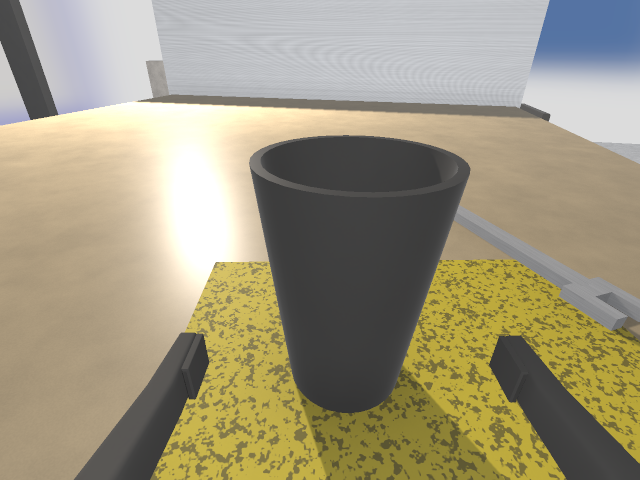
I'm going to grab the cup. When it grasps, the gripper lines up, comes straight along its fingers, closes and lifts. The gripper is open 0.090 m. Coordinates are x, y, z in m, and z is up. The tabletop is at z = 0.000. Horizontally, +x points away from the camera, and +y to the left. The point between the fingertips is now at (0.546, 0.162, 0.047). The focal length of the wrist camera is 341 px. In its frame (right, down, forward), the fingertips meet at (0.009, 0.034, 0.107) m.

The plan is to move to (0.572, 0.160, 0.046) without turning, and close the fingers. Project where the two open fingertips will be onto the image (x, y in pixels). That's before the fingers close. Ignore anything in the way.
(233, 297) and (468, 299)

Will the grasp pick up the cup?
Yes

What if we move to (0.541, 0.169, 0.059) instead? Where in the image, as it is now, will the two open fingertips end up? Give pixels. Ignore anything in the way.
(170, 329) and (486, 332)

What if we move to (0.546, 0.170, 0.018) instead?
(198, 407) and (450, 409)
